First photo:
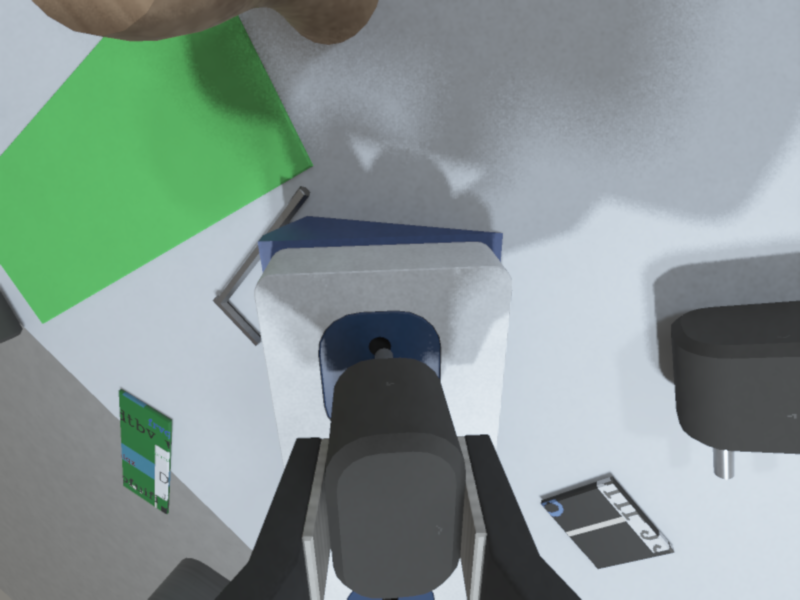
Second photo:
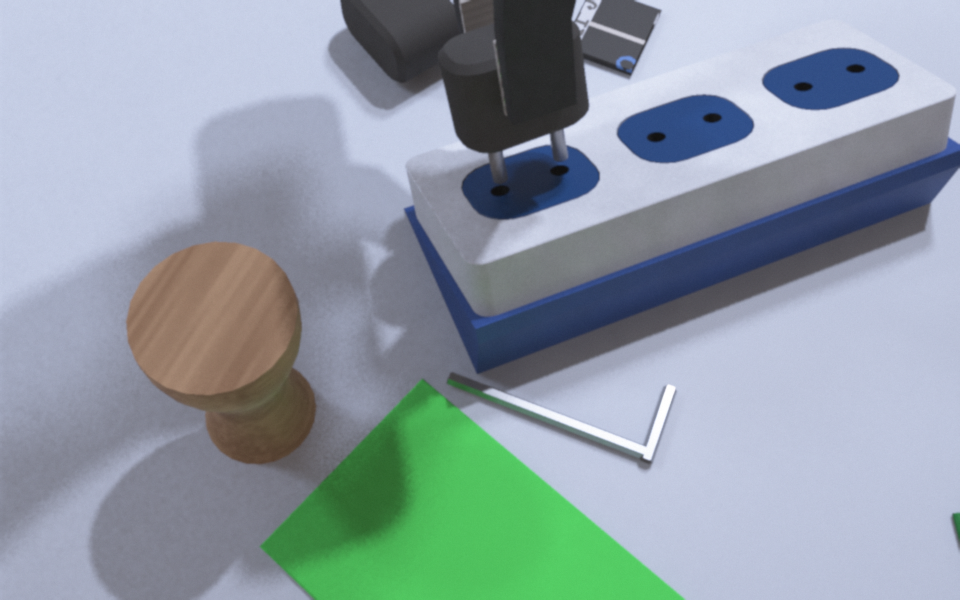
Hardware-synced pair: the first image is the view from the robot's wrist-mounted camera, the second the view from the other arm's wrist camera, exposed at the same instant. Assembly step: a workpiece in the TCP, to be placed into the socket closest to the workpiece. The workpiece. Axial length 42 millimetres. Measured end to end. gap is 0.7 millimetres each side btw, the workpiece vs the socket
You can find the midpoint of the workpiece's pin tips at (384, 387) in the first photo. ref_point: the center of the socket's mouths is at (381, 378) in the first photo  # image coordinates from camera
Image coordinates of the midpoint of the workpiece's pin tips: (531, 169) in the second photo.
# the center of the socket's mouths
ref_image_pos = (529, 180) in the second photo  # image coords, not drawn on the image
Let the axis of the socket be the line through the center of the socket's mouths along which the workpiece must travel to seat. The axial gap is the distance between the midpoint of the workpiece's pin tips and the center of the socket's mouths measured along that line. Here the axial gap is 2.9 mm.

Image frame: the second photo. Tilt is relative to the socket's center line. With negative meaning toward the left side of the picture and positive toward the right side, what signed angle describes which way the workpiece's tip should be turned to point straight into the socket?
-2.3°

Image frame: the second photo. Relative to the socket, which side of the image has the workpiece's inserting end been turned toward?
Right

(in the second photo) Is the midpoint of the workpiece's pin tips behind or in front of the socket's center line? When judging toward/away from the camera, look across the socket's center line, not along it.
Behind

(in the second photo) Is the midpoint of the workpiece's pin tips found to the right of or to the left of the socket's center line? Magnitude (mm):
Right, 0.7 mm

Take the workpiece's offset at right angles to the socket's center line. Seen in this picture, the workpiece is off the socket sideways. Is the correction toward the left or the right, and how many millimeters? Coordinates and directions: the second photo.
Toward the left, 0.7 mm
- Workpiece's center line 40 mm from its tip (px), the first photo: (396, 519)
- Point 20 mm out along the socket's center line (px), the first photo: (383, 430)
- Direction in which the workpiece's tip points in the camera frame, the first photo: [-0.08, -0.39, 0.92]
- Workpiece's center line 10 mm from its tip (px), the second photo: (525, 140)
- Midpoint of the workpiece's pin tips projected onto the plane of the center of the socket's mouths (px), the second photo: (532, 178)
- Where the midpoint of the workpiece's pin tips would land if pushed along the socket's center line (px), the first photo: (384, 381)
